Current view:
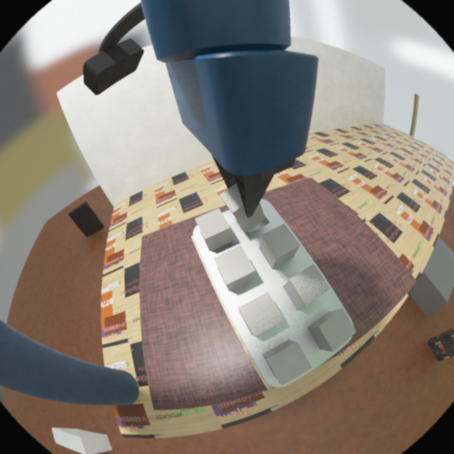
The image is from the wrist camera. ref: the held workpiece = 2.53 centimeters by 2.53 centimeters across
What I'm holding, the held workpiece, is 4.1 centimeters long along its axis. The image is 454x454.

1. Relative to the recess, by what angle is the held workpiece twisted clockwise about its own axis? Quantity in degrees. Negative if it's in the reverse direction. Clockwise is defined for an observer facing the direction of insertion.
-2.2
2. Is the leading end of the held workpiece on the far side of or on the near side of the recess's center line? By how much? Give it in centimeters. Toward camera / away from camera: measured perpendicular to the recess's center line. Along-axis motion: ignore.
near side, 0.18 cm
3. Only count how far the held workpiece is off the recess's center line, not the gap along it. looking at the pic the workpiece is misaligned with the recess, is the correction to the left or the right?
to the right
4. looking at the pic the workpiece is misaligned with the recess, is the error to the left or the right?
to the left
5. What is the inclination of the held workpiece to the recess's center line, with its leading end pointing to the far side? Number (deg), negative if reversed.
6.6
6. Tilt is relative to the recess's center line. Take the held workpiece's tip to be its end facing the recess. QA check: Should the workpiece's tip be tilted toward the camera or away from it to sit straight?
The tip should be tilted 6.6° toward the camera.
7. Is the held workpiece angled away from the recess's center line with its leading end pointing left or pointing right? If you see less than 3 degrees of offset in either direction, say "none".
right
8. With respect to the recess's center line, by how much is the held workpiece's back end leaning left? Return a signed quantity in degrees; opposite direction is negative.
14.6
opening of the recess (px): (253, 219)
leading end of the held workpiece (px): (249, 217)
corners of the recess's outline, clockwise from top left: (237, 215), (257, 206), (270, 223), (249, 233)
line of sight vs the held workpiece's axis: 32.2 degrees
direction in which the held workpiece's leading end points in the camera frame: [0.35, 0.43, 0.83]
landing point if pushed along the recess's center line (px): (249, 220)
